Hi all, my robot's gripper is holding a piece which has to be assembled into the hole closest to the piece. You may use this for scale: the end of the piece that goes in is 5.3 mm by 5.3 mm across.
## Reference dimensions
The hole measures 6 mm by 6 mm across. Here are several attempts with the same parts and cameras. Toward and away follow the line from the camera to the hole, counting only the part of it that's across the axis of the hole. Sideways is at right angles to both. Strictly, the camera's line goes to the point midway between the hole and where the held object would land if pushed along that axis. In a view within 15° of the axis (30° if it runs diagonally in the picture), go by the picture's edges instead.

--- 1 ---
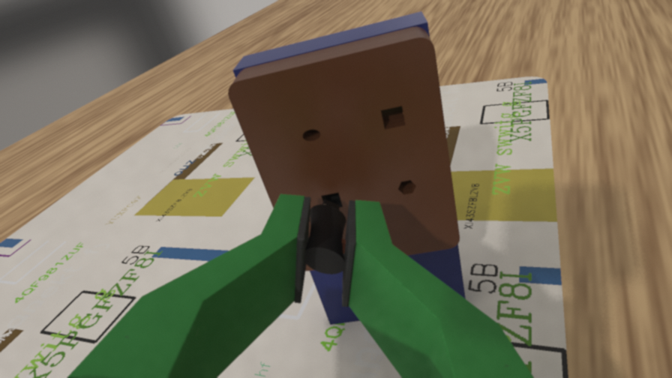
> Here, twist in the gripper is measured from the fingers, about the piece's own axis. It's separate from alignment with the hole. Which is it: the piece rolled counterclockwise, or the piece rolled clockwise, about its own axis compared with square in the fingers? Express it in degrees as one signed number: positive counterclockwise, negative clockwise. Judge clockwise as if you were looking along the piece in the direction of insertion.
-21
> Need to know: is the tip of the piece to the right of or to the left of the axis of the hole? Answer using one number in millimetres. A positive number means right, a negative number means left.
-0.9
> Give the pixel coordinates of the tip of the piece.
[328, 207]

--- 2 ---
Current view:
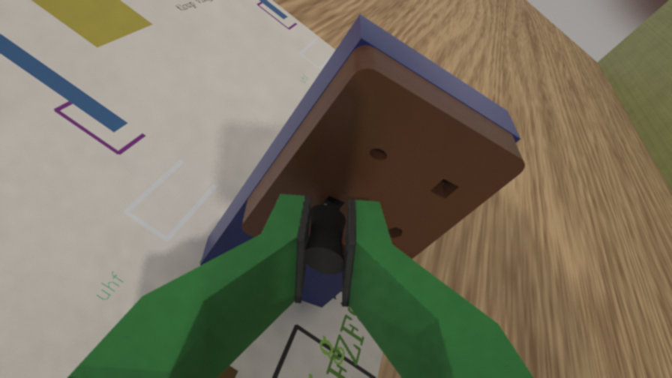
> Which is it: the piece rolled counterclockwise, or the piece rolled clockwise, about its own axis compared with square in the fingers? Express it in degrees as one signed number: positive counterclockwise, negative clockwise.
-23
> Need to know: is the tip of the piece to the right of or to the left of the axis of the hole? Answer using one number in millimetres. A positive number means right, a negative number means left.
-1.1
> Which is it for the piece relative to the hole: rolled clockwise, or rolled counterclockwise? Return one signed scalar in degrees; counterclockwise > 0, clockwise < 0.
5
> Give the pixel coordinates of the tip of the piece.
[328, 207]

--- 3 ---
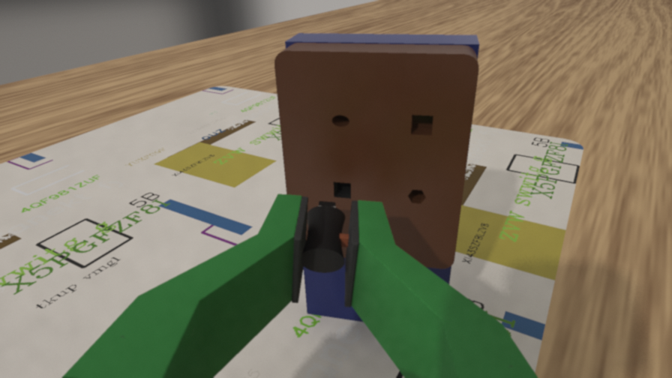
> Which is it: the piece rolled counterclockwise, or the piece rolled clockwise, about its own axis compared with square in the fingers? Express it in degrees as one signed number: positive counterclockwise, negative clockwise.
0
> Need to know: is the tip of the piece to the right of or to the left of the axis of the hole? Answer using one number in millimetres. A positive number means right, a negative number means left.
-2.4
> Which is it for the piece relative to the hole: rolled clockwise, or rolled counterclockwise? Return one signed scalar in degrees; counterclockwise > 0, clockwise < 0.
-6
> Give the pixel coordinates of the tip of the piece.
[327, 207]

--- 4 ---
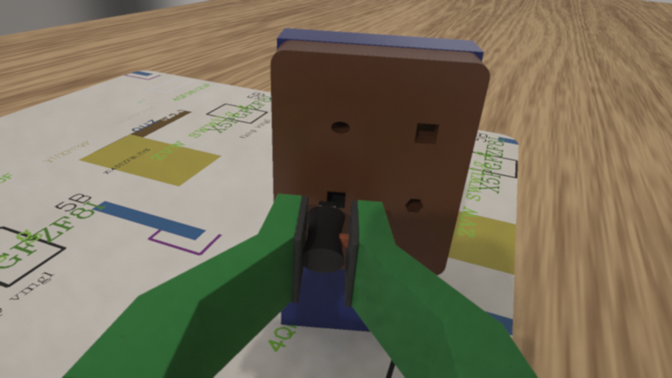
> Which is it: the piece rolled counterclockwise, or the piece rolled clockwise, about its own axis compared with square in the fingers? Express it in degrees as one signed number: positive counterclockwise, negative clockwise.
0
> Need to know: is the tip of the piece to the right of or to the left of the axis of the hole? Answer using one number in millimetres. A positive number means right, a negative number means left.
-2.6
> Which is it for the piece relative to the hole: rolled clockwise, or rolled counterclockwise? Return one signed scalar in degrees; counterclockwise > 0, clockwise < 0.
-1
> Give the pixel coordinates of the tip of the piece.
[327, 207]

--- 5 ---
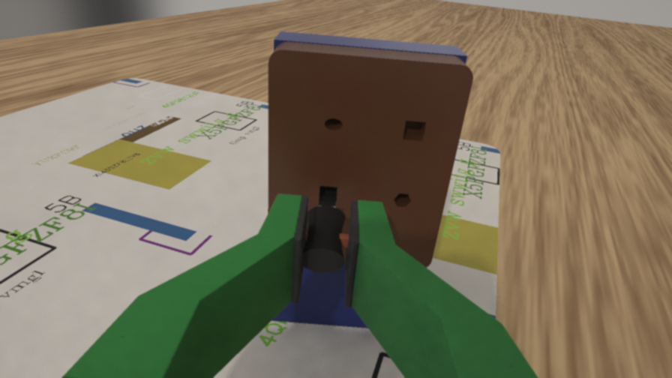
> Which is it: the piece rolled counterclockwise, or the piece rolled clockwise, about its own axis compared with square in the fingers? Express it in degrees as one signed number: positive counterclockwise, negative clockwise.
0
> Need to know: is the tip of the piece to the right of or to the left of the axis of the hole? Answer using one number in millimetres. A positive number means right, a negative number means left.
0.0
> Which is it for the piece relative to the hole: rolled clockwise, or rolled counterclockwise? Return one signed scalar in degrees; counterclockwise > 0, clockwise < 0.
0
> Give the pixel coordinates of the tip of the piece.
[327, 207]

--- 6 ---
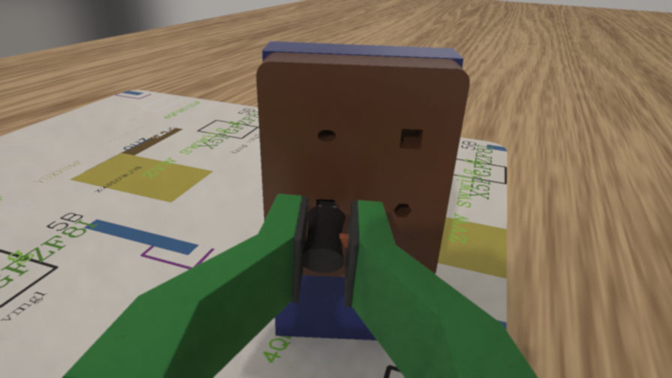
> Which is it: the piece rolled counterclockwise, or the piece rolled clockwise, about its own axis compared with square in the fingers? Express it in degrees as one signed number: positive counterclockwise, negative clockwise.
0
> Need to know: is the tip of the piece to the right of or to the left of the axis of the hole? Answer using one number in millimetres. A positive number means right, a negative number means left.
0.6
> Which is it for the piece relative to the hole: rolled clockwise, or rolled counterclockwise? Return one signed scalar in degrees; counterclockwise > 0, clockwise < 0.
-3
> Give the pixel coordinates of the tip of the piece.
[327, 207]

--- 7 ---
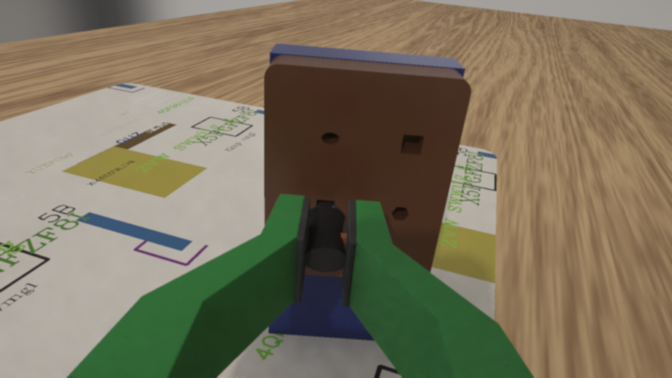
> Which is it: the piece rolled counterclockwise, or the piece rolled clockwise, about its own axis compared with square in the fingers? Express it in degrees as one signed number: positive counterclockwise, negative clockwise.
0
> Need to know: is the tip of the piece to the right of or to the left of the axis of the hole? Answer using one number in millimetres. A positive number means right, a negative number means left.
0.2
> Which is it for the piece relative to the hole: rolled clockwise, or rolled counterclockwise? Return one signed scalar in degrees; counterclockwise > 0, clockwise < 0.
0
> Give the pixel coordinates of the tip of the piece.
[325, 207]

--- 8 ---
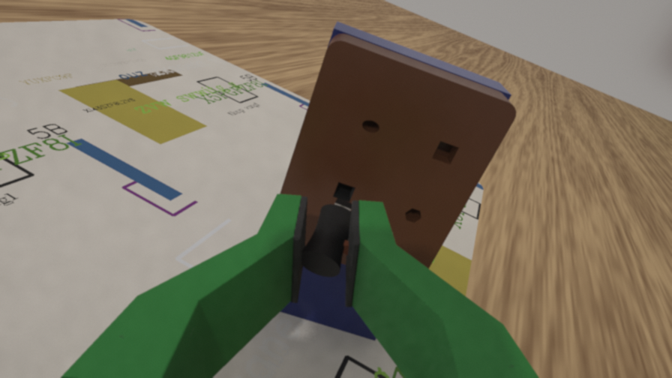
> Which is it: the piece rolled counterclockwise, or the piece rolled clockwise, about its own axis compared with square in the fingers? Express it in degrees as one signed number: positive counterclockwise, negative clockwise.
-13
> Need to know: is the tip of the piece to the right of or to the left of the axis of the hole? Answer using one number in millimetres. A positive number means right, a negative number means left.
0.2
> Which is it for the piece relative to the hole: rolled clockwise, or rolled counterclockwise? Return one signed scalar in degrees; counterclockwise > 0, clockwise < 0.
1
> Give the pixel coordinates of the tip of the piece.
[343, 205]
